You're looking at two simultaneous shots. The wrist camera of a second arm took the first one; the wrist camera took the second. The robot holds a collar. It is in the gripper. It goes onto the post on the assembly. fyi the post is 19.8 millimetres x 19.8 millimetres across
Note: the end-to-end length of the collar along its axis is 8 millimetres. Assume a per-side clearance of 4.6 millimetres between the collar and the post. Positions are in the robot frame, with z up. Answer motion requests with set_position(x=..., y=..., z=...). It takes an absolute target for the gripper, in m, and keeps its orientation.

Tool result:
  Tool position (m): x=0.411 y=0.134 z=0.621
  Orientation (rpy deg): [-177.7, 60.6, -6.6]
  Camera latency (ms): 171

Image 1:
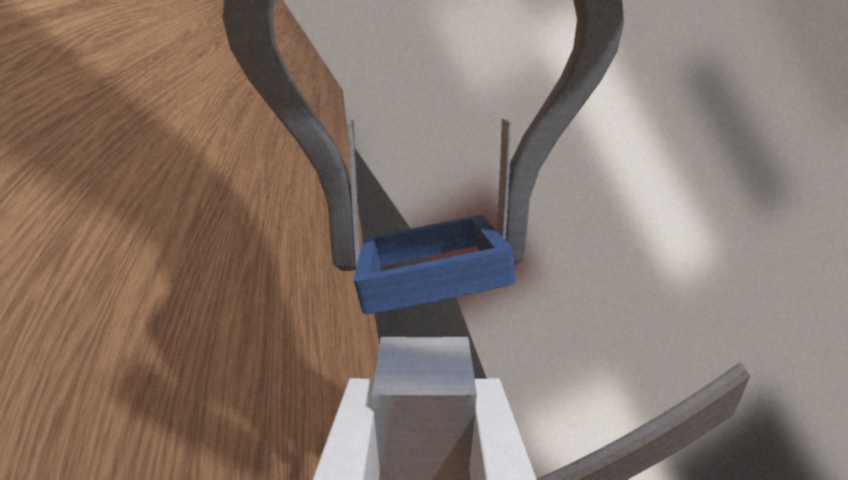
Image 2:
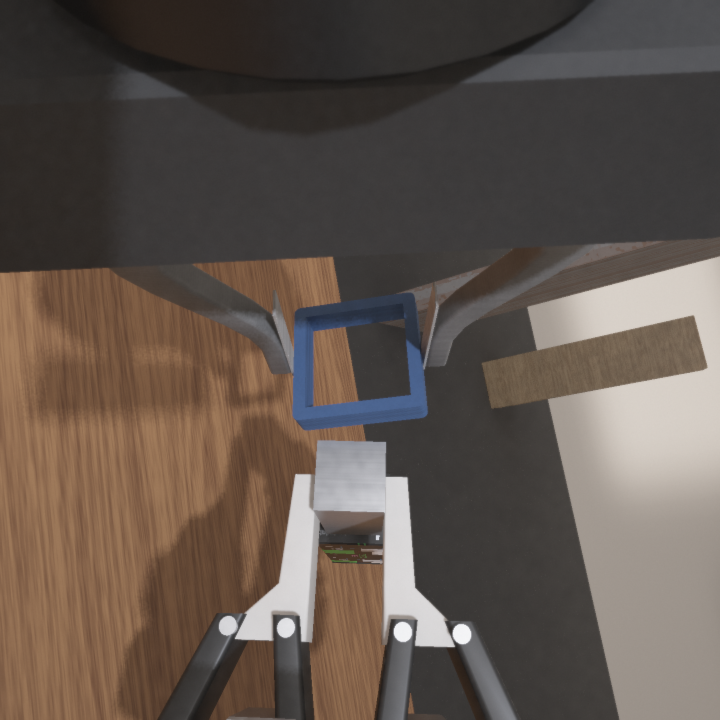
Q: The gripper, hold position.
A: set_position(x=0.411, y=0.134, z=0.621)
